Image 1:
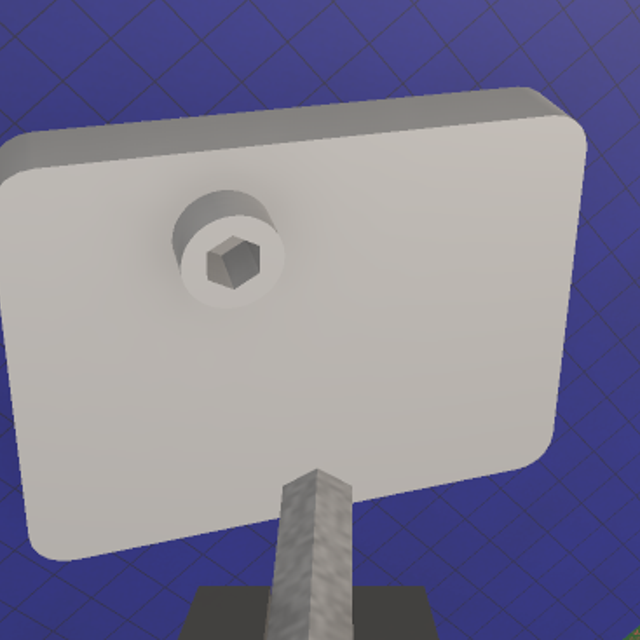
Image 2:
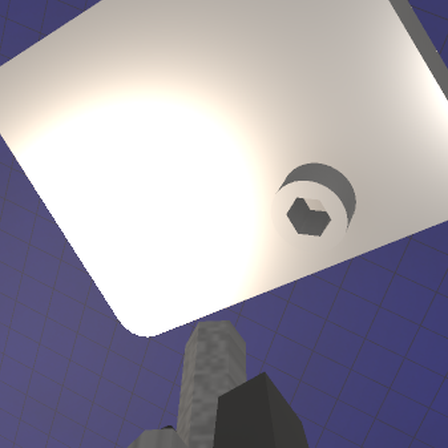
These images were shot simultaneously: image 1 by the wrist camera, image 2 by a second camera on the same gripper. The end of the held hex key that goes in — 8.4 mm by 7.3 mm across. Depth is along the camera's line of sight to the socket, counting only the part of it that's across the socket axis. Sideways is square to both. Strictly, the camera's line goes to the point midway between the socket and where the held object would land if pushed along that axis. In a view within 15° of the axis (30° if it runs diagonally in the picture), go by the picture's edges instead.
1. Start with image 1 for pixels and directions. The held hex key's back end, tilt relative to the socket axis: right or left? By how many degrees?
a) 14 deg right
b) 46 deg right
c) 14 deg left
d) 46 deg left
c
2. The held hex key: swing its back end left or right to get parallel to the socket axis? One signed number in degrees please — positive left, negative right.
-14
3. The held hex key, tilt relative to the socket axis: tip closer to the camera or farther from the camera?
farther
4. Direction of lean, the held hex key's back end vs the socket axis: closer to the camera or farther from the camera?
closer
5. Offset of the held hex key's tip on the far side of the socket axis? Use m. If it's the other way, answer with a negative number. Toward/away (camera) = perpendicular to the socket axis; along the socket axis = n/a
0.0038
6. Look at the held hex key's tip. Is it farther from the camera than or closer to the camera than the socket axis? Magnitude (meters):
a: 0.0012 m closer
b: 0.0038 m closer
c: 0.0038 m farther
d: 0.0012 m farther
c
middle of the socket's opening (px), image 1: x=233, y=262
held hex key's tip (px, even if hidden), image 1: x=317, y=500
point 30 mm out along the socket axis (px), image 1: x=283, y=388
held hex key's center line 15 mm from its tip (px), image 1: x=313, y=598
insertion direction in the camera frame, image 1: [-0.29, -0.37, 0.88]
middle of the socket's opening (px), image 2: x=308, y=217
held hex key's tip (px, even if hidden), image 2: x=215, y=341
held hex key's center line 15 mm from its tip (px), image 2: x=212, y=416
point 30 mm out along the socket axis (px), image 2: x=262, y=305
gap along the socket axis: 0.0445 m
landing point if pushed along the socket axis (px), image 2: x=297, y=200
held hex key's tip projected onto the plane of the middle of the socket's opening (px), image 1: x=235, y=286
